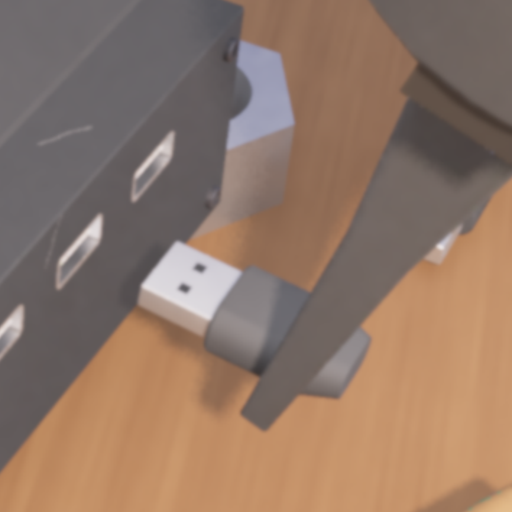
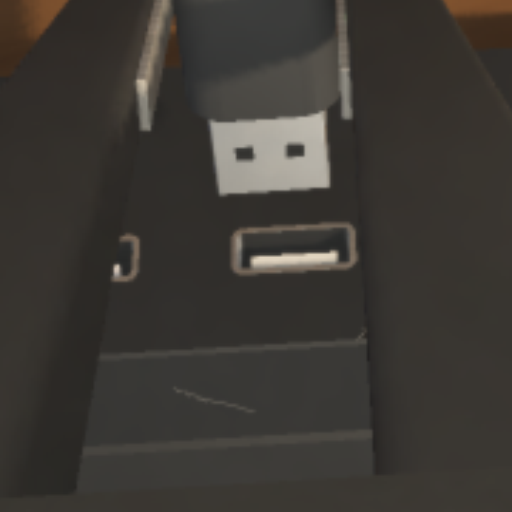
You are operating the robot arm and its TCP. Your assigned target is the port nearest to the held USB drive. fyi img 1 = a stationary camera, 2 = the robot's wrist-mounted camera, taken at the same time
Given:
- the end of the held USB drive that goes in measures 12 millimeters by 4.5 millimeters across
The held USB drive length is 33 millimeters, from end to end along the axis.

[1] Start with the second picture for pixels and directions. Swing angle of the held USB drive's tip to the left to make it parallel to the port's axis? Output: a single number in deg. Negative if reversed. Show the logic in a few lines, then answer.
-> Tip at (274, 178)
20 mm back along its center line: (258, 30)
If it were straight, that would be at (260, 41)
The difference has a component of 1.7 px to the left
At about 9.95 px/mm, that's 1.7 / 9.95 = 0.2 mm
Its tail end leans asin(0.2 / 20) = 1° that way, so its tip points to the right
Answer: +1
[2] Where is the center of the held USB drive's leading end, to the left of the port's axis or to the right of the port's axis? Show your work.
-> Tip at (274, 178), port at (293, 248)
Gap along the axis ≈ 12.8 mm
Pushed straight in, it lands at (281, 255)
Its miss has a component of 12.6 px to the left
Scale that way ≈ 8.85 px/mm
Offset = 12.6 / 8.85 = 1.4 mm
Answer: Left
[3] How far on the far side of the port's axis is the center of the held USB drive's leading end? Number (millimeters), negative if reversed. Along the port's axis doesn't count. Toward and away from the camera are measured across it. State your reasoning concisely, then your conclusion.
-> The second picture: tip at (274, 178), port at (293, 248)
The first picture: tip at (156, 272), port at (79, 251)
Let g be the gap along the axis, d the offset away from the second picture's camera, and s the offset to the right in the second picture
s ≈ -1.4 mm
In the second picture it looks 7.6 mm out along the axis: 0.64 g + 0.77 d = 7.6
In the first picture it looks 12.2 mm out along the axis: 0.94 g + 0.25 d - 0.21 s = 12.2
Solving: g = 12.9 mm, d = -0.8 mm
Answer: -0.8
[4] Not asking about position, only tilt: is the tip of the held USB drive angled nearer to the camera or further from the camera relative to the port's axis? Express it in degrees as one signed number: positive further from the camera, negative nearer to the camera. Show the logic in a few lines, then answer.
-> If it were straight, the held USB drive would be seen about 43° from end-on
It's seen about 48° from end-on
Its tail end leans 48 - 43 = 5° further from the camera, so its tip points nearer to the camera
Answer: -5
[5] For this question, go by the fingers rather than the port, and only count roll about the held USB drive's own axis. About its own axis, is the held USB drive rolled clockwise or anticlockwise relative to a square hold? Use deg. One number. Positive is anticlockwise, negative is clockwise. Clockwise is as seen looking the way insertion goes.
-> 0
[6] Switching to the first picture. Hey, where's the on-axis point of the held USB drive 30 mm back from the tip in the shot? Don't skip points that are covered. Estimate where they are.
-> (336, 359)
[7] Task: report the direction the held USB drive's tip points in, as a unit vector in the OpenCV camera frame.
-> [-0.83, -0.40, 0.40]
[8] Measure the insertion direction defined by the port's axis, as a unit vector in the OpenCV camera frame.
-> [-0.82, -0.34, 0.46]
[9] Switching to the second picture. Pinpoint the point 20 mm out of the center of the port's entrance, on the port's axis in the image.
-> (282, 123)
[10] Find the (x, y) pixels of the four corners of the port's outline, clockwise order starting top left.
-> (238, 233), (348, 227), (350, 263), (237, 270)
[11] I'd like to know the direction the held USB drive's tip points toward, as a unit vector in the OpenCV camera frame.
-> [0.05, 0.85, 0.52]
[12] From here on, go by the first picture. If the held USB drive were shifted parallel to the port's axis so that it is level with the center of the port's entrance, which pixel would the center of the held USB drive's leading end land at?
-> (84, 241)
